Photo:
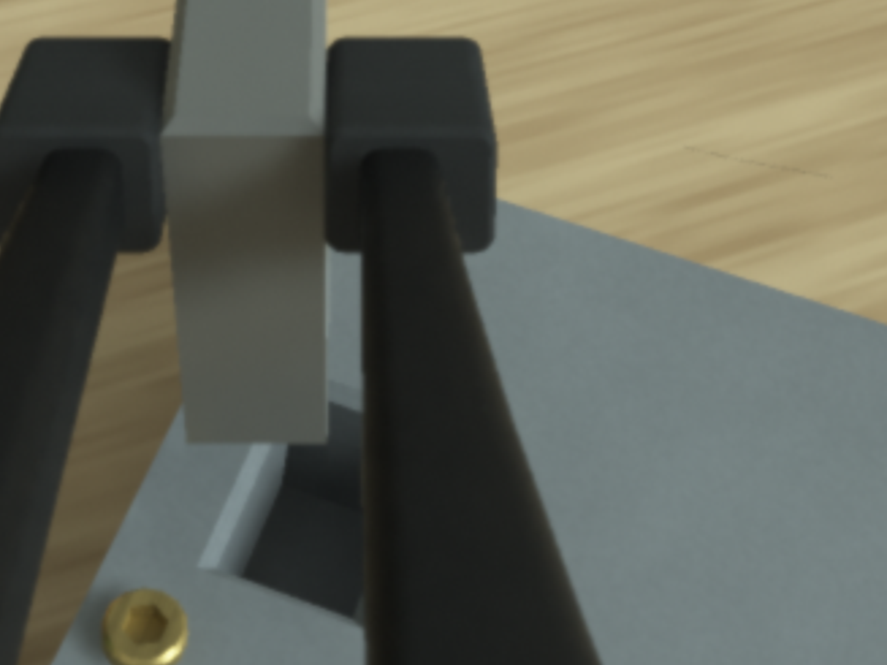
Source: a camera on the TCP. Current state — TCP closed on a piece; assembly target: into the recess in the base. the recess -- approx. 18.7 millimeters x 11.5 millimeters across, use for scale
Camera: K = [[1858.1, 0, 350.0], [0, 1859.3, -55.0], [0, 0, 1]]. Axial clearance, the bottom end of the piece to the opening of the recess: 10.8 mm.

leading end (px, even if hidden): [261, 358]
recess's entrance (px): [324, 489]
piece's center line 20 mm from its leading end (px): [253, 179]
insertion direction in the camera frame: [-0.11, 0.76, 0.64]
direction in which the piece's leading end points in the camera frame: [0.00, 0.79, 0.61]
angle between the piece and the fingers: 72°
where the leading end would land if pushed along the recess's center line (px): [251, 439]
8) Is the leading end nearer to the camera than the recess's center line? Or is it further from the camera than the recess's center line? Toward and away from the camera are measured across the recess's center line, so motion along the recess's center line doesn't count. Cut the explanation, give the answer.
further
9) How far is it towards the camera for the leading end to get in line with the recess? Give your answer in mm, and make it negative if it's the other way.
+3.7
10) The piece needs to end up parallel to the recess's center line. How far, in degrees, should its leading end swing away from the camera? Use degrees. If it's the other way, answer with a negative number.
+2
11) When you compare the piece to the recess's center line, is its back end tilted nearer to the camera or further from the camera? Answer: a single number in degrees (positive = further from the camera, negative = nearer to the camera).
+2
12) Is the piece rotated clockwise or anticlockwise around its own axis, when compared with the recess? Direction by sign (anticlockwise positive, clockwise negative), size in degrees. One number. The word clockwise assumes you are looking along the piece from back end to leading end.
+18
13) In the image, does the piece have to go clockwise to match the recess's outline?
Yes.
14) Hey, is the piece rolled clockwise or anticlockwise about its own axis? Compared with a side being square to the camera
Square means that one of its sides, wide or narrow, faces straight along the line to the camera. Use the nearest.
clockwise
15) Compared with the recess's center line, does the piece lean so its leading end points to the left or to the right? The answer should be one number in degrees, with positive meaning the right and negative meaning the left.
+7
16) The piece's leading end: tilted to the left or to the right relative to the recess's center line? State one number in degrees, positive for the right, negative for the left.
+7
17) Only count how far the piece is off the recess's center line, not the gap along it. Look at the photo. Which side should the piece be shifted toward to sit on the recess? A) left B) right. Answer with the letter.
B
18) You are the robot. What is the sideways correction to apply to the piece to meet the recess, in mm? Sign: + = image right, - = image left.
+6.6 mm
